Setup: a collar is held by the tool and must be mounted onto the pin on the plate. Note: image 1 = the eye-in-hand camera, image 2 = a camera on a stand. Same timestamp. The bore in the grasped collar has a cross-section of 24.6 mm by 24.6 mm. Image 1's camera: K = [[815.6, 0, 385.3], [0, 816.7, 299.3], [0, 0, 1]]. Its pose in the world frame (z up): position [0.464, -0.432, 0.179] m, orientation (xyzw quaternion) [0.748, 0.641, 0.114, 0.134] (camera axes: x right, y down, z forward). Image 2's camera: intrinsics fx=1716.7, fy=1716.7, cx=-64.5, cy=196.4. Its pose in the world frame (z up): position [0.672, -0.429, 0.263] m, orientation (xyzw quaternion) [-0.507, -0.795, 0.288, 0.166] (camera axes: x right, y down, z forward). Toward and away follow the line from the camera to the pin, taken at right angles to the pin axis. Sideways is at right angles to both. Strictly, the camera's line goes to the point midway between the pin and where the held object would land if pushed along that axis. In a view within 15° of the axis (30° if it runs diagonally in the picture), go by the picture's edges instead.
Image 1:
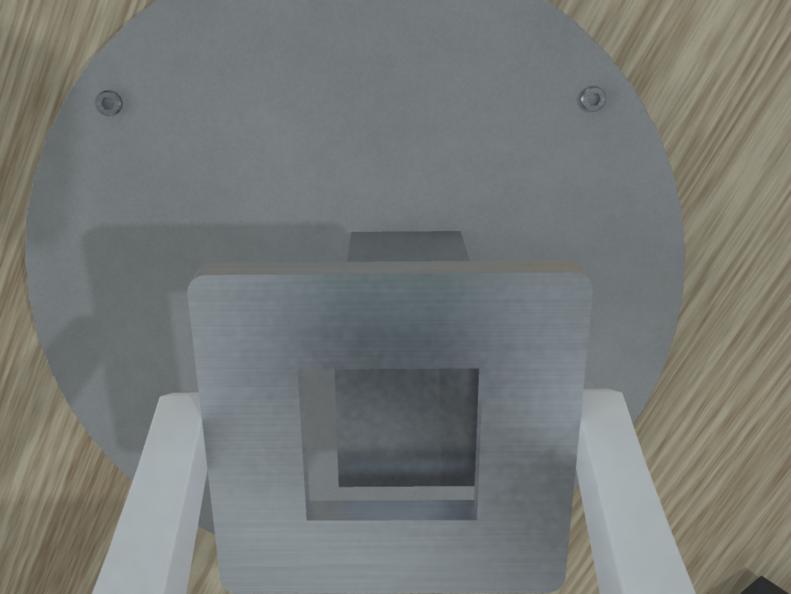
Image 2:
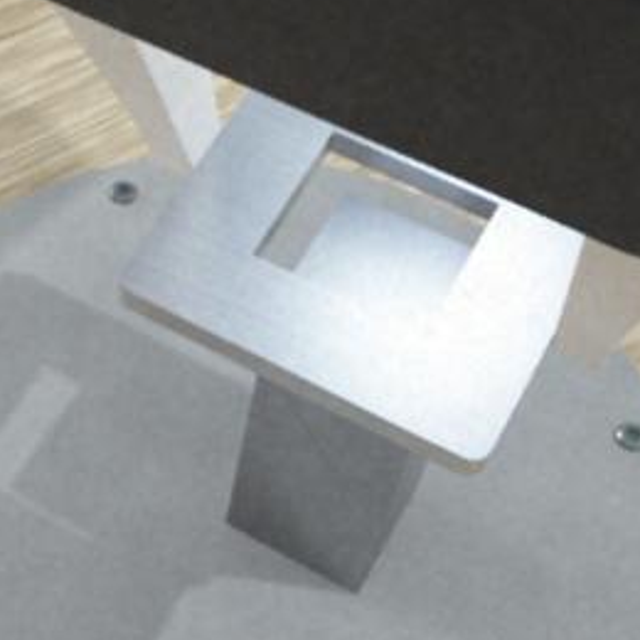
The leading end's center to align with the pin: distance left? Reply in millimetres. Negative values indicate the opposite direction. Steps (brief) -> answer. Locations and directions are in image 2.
Leading end at (372, 248), pin at (388, 283)
Gap along the axis ≈ 4.6 mm
Pushed straight on, it lands at (366, 268)
Its miss has a component of 25.3 px left
Scale that way ≈ 7.51 px/mm
Offset = 25.3 / 7.51 = 3.4 mm
Final answer: -3.4
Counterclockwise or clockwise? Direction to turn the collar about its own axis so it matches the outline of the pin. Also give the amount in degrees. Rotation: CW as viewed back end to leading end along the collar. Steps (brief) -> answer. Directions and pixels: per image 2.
Across its leading end, its midline runs from (203, 171) to (555, 332)
Matched to the pin, that would run from (203, 171) to (555, 333)
So it's rolled about 0°
Final answer: 0°
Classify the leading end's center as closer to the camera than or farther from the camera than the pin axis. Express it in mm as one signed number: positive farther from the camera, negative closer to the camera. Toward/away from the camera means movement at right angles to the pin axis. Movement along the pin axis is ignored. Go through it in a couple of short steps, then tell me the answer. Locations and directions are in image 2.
Image 2: leading end at (372, 248), pin at (388, 283)
Image 1: leading end at (391, 429), pin at (415, 418)
Let g be the gap along the axis, d the offset away from image 2's camera, and s the offset to the right in image 2
s ≈ -3.4 mm
In image 2 it looks 3.9 mm out along the axis: 0.61 g + 0.79 d + 0.01 s = 3.9
In image 1 it looks 1.3 mm out along the axis: 0.48 g - 0.87 d - 0.13 s = 1.3
Solving: g = 4.5 mm, d = 1.5 mm
Final answer: +1.5
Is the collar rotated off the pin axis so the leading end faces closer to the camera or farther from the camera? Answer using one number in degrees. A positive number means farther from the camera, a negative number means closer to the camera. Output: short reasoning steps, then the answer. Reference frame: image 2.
If it were straight, the collar would be seen about 39° from end-on
It's seen about 36° from end-on
Its back end leans 39 - 36 = 3° closer to the camera, so its leading end points farther from the camera
Final answer: +3
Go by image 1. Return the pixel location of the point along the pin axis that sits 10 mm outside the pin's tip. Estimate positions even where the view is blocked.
(417, 453)
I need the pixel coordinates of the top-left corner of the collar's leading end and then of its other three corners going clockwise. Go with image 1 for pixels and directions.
(193, 262), (586, 259), (558, 571), (227, 572)
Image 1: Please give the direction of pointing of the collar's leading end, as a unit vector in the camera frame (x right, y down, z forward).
[0.01, -0.39, 0.92]
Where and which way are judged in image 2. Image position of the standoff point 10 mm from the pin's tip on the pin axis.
(402, 239)
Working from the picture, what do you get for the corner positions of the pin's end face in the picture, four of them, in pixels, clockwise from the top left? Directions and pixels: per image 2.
(347, 191), (503, 263), (433, 384), (271, 305)
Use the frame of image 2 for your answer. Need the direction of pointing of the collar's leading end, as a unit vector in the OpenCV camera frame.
[0.06, 0.60, 0.80]
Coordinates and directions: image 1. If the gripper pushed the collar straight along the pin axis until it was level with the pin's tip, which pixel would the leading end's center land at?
(390, 414)
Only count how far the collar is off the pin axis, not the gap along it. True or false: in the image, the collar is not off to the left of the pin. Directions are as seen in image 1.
False
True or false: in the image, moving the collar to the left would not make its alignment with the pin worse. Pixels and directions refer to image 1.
False
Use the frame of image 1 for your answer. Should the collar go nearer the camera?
No
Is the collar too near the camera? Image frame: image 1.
Yes
